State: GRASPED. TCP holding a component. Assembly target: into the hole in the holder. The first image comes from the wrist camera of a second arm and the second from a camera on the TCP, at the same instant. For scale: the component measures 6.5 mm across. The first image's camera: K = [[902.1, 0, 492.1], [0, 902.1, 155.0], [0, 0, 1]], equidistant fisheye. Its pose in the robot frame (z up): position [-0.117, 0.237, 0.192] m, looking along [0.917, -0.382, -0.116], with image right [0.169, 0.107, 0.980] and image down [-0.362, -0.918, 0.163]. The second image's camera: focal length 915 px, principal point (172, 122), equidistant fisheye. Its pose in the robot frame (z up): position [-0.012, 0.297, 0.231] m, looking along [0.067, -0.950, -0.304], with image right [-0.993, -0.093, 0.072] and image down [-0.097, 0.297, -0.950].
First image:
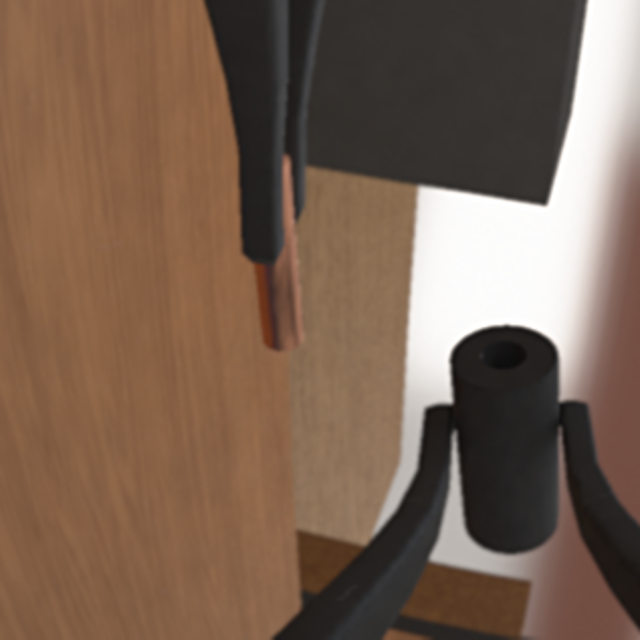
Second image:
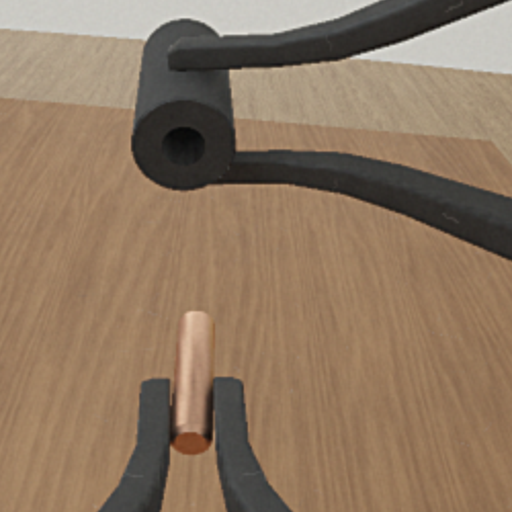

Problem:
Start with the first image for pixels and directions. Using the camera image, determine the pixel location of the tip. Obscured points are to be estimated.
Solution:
(283, 343)

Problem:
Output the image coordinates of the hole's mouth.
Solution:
(504, 355)

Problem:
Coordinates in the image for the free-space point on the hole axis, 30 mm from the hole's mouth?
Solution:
(496, 181)

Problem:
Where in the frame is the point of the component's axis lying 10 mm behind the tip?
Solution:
(278, 290)

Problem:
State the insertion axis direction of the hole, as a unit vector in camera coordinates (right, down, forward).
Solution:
[0.04, 0.90, 0.44]

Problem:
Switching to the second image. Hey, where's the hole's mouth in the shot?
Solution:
(183, 146)

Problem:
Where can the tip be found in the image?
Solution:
(196, 323)

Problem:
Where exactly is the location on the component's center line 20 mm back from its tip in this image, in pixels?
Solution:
(193, 392)

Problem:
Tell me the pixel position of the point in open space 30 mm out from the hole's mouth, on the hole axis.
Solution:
(182, 249)

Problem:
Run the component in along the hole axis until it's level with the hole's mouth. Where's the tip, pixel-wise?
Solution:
(196, 316)

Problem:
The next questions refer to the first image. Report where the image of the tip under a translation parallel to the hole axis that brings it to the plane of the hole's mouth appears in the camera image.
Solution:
(285, 353)

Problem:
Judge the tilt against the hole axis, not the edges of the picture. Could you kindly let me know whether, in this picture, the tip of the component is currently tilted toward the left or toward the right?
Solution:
The tip is tilted toward the left.

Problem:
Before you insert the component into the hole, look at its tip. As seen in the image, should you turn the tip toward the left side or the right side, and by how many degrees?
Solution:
The right side, 5 degrees

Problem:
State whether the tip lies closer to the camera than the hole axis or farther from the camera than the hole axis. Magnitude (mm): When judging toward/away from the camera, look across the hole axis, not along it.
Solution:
7 mm farther

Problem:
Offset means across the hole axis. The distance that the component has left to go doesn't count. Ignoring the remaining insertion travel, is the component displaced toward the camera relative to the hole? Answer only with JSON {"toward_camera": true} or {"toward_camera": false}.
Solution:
{"toward_camera": false}
